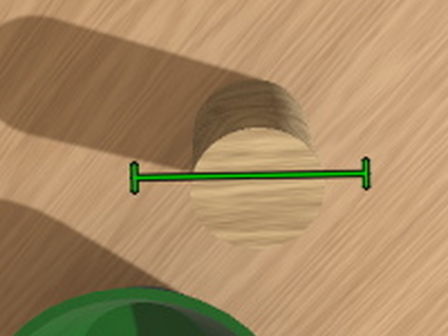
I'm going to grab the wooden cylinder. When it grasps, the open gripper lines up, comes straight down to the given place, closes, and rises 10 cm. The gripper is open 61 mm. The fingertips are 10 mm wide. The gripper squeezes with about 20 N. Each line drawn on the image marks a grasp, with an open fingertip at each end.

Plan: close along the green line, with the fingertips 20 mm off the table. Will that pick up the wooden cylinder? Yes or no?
Yes
